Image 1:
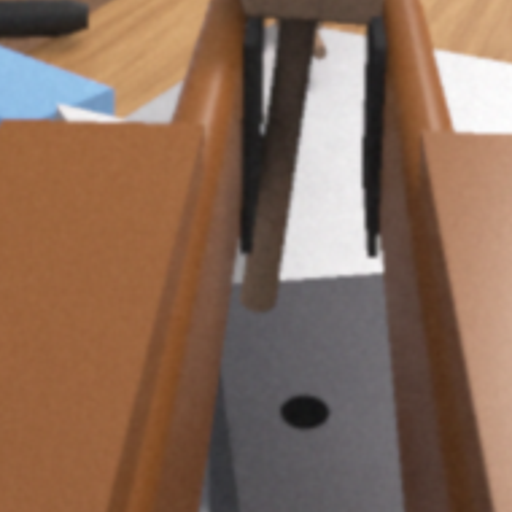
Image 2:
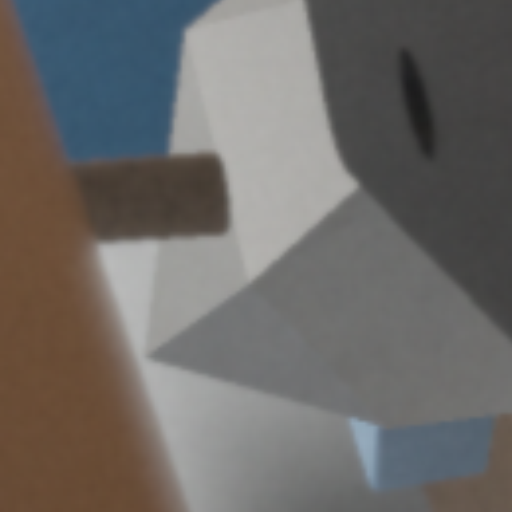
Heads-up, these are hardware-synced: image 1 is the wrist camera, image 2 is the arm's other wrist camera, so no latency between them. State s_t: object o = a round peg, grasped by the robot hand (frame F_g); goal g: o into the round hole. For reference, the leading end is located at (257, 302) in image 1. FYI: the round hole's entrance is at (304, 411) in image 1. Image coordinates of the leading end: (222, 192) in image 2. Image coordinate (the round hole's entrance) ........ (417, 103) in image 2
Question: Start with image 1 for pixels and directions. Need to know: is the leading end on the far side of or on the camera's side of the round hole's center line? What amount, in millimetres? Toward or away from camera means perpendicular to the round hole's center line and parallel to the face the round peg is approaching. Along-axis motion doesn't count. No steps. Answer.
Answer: 7 mm to the far side
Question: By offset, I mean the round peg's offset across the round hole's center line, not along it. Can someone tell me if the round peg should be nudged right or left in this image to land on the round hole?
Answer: It should be nudged right.
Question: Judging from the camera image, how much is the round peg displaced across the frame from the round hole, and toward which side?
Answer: 6 mm toward the left
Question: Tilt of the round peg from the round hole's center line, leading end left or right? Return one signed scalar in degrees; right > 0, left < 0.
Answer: -7
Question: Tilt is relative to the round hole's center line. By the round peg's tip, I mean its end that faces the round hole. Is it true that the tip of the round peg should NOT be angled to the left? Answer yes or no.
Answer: yes
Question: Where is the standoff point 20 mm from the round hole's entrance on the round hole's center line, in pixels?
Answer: (309, 256)
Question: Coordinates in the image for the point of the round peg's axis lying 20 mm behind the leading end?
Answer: (279, 151)
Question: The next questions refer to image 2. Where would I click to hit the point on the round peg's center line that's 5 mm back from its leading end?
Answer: (131, 199)
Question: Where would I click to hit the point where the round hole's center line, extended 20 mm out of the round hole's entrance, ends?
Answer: (30, 175)
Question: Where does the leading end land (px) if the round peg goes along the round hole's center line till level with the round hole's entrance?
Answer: (397, 160)
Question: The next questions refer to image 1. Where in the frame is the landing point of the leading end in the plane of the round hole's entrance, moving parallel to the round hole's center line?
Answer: (256, 372)
